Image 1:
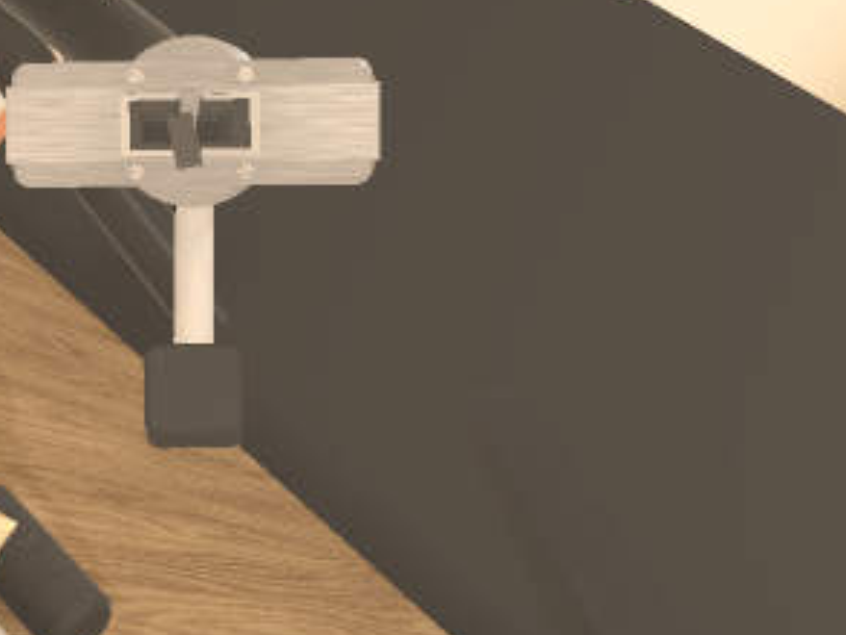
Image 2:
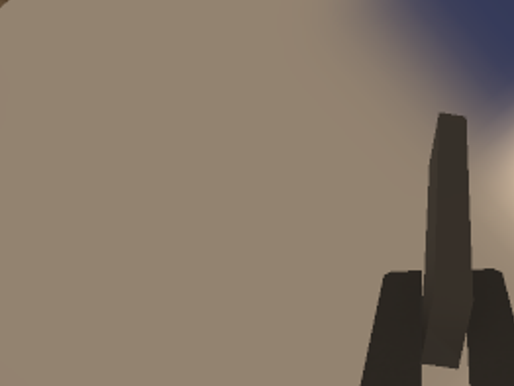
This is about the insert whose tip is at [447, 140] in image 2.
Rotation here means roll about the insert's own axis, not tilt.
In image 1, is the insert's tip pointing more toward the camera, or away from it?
Toward

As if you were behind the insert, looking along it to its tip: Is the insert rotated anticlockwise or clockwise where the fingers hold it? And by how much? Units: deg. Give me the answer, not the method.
11.2 degrees clockwise
